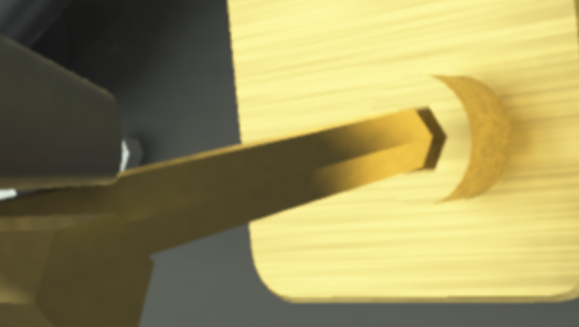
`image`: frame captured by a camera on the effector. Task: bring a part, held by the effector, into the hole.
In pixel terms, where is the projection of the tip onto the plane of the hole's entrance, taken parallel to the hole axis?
[439, 136]
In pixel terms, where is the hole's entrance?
[416, 140]
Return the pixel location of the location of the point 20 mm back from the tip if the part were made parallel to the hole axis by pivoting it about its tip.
[242, 147]
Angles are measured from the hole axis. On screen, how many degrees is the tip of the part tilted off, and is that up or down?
7°, up
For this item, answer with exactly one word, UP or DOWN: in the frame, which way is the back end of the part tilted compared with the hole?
DOWN
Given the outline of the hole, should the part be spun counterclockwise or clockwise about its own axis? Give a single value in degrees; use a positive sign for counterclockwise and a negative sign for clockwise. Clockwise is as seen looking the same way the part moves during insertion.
+2
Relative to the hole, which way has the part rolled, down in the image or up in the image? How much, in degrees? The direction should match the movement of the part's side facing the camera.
down, 2 degrees
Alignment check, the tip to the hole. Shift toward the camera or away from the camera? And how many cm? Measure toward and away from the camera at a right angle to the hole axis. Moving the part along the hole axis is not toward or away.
away, 0.3 cm
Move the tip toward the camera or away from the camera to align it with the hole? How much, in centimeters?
away, 0.3 cm
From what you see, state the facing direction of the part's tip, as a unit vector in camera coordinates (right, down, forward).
[0.52, -0.17, 0.84]
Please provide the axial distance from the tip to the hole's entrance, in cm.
0.5 cm
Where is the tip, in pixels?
[406, 138]
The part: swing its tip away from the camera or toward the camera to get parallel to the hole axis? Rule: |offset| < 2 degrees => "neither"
neither
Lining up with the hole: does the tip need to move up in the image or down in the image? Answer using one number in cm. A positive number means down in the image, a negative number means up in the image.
0.0
